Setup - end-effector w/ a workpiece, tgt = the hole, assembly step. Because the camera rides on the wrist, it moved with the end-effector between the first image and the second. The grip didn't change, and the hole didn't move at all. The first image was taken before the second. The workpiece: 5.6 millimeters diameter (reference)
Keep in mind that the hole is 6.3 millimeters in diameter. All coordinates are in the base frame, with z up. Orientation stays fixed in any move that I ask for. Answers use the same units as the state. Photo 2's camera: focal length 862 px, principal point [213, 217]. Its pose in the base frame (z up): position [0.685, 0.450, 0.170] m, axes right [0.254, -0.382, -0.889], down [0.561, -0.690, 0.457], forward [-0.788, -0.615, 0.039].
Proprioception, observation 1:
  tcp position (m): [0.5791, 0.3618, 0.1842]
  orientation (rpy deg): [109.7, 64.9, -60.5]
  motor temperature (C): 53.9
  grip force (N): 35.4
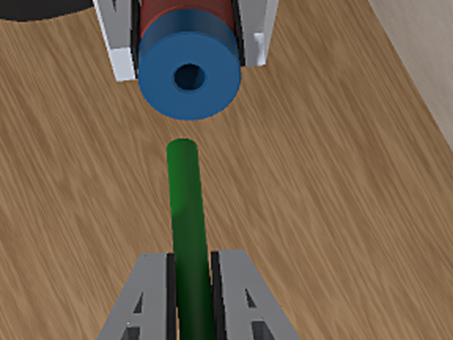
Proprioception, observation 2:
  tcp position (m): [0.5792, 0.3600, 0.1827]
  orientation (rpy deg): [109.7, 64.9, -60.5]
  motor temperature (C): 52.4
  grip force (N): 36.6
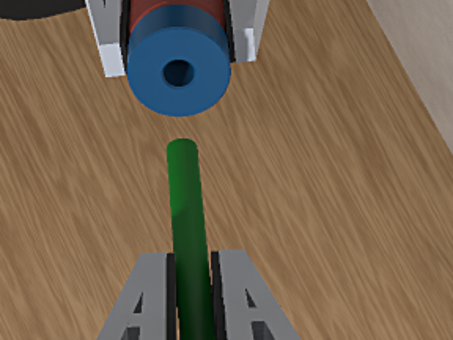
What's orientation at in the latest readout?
[109.7, 64.9, -60.5]
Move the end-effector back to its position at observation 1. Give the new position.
[0.5791, 0.3618, 0.1842]
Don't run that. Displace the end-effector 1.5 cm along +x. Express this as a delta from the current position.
[0.0150, 0.0000, 0.0000]
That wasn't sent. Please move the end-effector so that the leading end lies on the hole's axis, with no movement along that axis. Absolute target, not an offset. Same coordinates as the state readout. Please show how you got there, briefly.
Now at [0.5792, 0.3600, 0.1827]
Move by [0.0000, -0.0001, 0.0001]
x: 0.5792 + 0.0000 = 0.5792
y: 0.3600 - 0.0001 = 0.3599
z: 0.1827 + 0.0001 = 0.1828
Answer: [0.5792, 0.3599, 0.1828]
